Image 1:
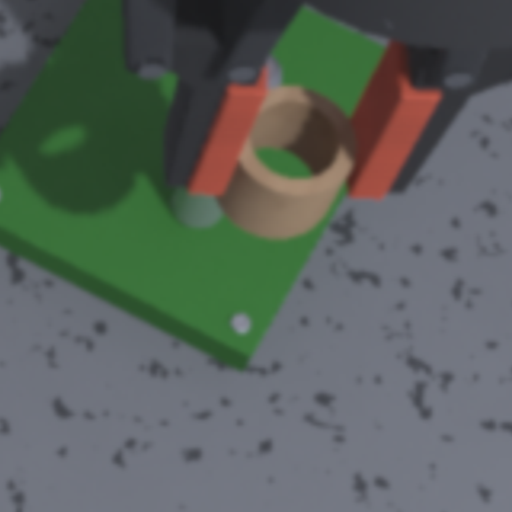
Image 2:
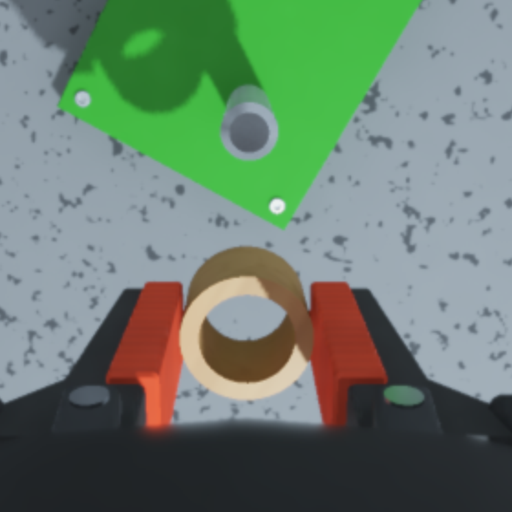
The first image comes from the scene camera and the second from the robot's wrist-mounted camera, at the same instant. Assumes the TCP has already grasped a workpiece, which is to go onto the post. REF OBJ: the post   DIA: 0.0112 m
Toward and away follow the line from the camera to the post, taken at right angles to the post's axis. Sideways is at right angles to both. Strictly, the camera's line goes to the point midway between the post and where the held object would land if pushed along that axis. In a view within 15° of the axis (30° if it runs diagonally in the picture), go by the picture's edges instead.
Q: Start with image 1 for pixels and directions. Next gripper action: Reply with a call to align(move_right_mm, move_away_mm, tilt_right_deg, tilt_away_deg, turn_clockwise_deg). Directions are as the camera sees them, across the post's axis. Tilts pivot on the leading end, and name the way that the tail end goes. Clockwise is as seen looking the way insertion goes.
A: align(-11.8, 28.8, -1, 0, 0)
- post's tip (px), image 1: (255, 68)
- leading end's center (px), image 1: (271, 185)
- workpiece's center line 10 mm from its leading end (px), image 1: (284, 159)
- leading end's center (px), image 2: (245, 301)
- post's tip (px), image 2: (249, 132)
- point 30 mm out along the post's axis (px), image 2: (250, 158)
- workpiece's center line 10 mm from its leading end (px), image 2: (246, 322)
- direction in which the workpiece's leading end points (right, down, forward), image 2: [-0.01, -0.28, 0.96]
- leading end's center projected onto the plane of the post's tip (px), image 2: (245, 286)
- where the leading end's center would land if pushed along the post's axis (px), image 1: (260, 207)

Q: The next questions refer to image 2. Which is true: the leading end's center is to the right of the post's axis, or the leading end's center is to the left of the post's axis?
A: left
